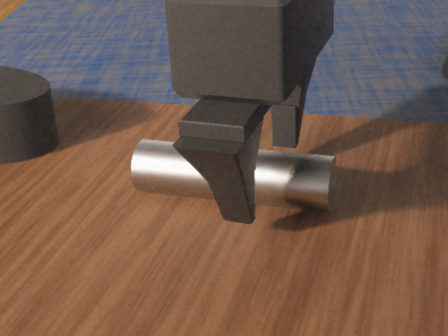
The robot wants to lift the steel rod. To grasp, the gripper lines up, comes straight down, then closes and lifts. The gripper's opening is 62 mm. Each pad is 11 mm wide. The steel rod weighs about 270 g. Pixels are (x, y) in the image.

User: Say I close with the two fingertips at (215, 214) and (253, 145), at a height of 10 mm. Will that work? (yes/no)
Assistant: yes
